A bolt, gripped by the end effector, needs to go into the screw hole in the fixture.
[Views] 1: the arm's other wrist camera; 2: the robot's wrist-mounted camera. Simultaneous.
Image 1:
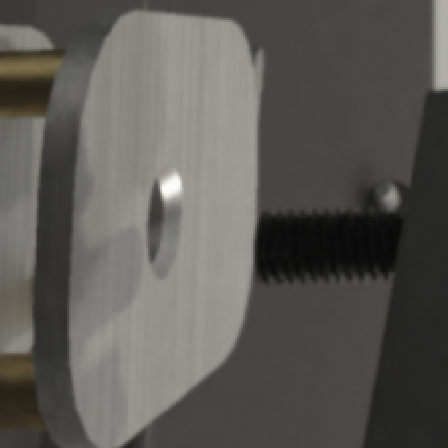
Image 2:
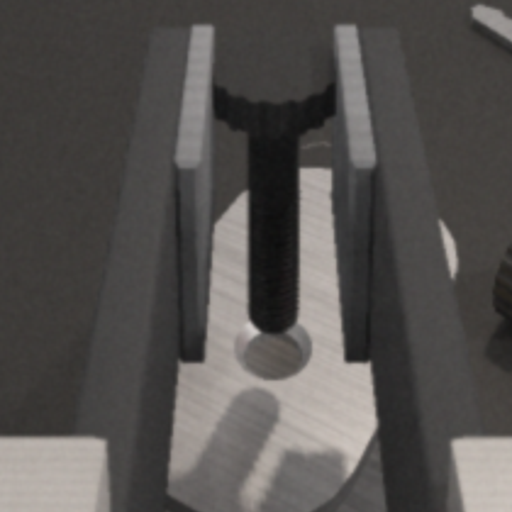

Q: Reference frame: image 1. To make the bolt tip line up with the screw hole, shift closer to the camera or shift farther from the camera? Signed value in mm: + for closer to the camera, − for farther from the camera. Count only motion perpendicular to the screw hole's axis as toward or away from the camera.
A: -3.3

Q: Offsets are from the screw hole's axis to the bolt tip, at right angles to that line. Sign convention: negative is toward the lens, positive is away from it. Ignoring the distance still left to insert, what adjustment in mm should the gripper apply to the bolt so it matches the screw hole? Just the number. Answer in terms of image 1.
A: 3.3

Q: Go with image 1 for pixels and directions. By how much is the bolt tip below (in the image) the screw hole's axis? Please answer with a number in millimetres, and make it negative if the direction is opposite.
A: +2.4

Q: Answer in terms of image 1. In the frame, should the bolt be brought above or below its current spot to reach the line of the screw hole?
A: Above
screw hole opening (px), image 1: [164, 220]
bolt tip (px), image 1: [260, 247]
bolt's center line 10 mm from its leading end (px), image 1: [382, 244]
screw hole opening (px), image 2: [273, 346]
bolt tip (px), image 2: [273, 315]
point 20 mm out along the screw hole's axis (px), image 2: [273, 210]
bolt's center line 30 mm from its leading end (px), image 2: [273, 91]
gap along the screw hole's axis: 9.0 mm
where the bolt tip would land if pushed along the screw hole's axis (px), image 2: [273, 375]
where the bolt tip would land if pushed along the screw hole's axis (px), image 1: [151, 251]

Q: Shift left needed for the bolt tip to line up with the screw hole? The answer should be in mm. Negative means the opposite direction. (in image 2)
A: 0.0

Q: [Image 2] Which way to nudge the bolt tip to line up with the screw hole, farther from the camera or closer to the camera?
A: farther
